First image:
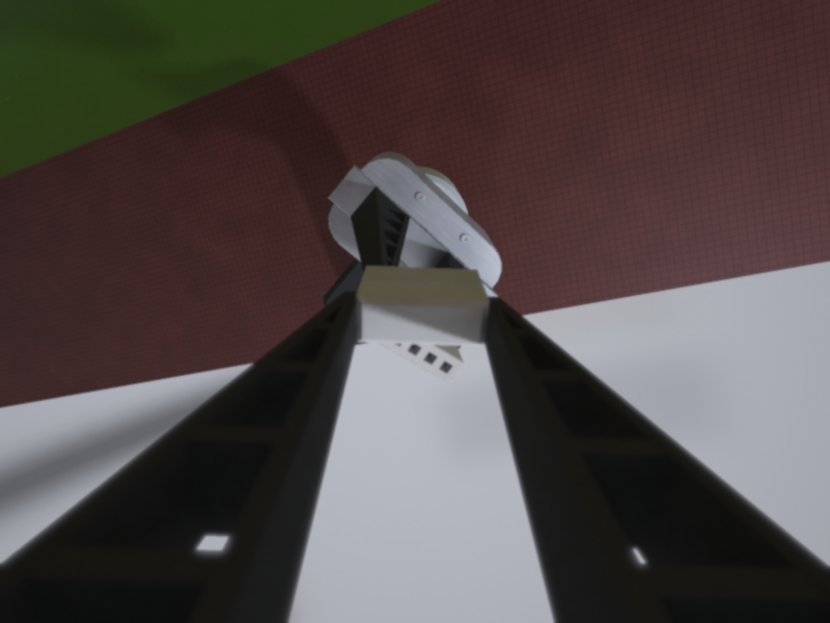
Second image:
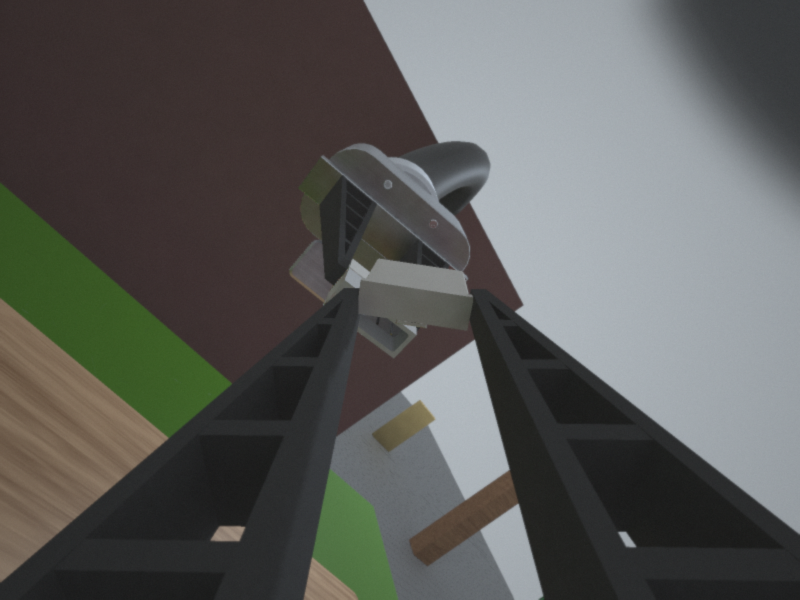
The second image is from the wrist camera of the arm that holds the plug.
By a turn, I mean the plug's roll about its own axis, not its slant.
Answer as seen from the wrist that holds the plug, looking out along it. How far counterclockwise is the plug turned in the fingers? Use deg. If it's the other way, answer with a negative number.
-8

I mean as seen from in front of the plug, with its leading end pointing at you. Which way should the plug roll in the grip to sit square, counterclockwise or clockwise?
clockwise

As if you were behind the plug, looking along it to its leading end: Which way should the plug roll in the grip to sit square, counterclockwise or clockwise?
counterclockwise

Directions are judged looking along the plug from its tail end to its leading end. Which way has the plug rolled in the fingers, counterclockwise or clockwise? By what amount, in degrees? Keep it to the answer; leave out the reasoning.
clockwise, 8°

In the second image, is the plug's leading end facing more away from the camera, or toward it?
away
